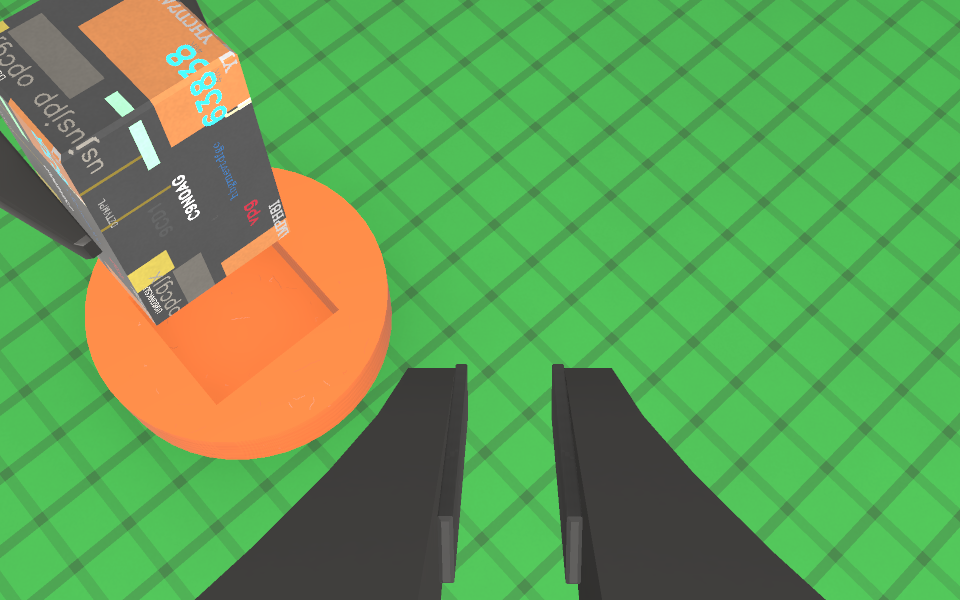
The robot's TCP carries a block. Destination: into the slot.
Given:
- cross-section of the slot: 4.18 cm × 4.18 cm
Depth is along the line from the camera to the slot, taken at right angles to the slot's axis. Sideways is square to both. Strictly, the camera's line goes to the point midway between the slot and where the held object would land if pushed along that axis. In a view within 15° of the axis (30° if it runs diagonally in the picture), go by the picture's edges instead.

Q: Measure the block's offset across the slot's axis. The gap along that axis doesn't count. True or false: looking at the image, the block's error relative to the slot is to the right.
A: False

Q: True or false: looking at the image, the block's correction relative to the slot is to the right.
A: True

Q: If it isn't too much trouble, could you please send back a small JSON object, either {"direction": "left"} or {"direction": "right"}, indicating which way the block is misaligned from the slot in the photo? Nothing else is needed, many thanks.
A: {"direction": "left"}

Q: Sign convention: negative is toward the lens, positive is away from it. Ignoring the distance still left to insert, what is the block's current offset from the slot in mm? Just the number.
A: 5.2

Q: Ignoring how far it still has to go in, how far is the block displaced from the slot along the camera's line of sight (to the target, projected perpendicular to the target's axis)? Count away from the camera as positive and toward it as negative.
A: +5.2 mm

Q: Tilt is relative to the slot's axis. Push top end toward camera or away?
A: toward
